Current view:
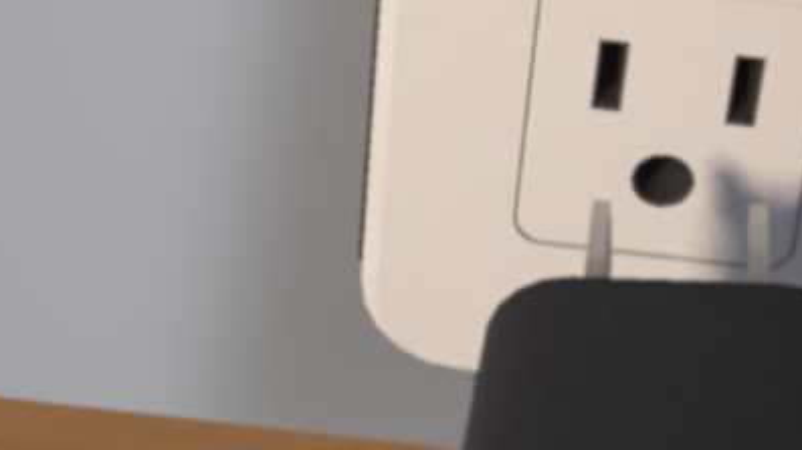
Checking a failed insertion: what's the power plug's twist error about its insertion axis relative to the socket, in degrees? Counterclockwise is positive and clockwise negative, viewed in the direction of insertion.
7°

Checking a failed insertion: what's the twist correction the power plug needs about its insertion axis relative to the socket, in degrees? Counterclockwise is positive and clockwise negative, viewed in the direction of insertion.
-7°

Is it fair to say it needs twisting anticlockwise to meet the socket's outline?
No

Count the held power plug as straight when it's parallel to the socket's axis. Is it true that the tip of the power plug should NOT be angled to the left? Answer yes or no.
no

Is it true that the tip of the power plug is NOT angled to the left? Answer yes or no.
yes

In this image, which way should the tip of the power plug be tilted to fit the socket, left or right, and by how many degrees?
Left, 2 degrees

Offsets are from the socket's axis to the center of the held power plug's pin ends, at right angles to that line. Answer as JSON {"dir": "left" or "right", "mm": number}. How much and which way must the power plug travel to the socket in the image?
{"dir": "left", "mm": 0.8}

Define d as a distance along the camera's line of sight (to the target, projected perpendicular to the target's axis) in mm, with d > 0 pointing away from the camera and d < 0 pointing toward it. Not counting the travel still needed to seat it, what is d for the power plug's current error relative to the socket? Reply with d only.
0.7
